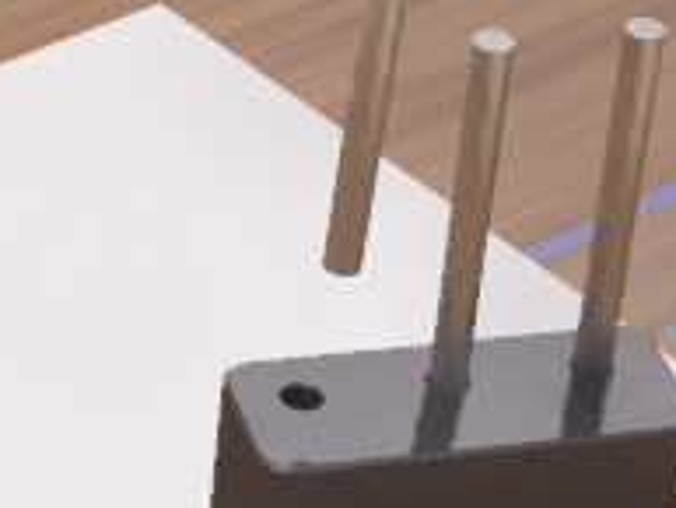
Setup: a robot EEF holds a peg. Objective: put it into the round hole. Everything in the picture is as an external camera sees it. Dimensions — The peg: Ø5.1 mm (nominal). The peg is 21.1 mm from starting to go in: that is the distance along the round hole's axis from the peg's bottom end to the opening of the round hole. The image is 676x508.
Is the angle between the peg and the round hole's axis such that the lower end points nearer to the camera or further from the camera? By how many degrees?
0°
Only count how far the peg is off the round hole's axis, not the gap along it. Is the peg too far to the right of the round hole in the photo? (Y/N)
Y
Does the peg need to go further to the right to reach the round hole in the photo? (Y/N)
N
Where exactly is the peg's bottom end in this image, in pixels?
(341, 265)
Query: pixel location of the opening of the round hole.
(301, 396)
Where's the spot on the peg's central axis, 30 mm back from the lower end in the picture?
(374, 67)
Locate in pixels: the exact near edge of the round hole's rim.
(300, 409)
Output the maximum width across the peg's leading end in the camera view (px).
40 px
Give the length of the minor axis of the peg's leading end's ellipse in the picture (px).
23 px
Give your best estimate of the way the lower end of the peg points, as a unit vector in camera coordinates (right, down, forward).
[-0.08, 0.83, 0.55]
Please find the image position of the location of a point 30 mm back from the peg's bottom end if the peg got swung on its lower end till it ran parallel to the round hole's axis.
(365, 66)
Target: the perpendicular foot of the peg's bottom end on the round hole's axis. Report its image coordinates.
(316, 263)
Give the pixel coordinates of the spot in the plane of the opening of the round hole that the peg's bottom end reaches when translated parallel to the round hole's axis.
(326, 398)
